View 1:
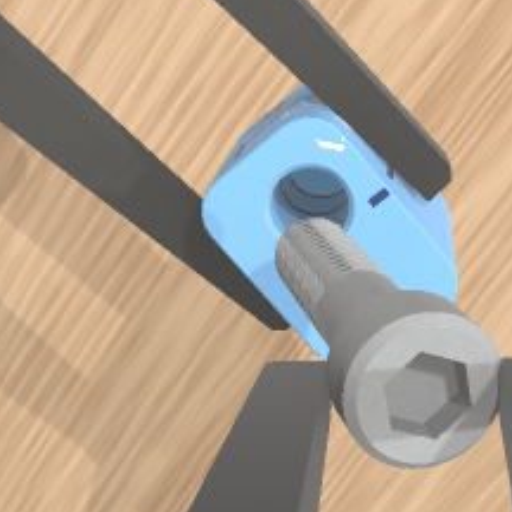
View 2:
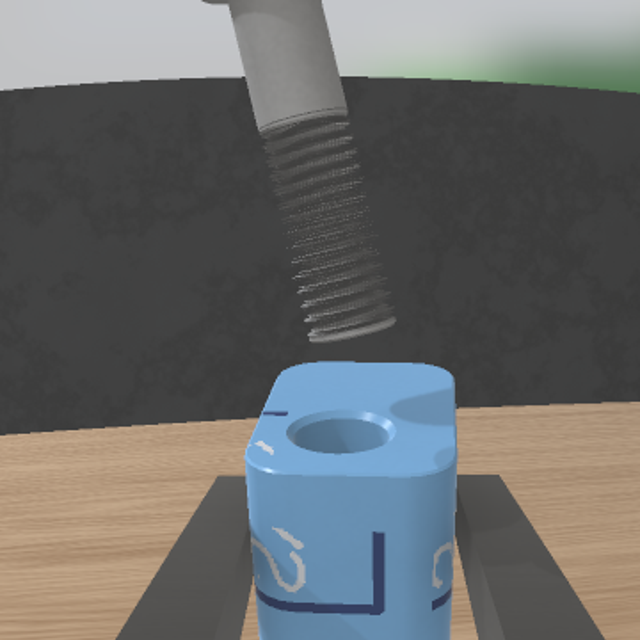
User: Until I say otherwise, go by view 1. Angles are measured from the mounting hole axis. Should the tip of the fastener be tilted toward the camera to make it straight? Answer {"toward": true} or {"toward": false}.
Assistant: {"toward": true}
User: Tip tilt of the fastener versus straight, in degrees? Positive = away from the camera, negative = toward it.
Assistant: +5°
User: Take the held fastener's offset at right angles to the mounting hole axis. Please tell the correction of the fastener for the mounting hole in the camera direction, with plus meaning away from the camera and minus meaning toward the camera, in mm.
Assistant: -2.9 mm
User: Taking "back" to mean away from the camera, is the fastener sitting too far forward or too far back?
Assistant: too far back
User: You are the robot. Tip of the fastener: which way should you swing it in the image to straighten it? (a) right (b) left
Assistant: a
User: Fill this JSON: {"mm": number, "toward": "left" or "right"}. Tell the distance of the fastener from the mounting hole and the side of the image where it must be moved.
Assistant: {"mm": 1.9, "toward": "left"}
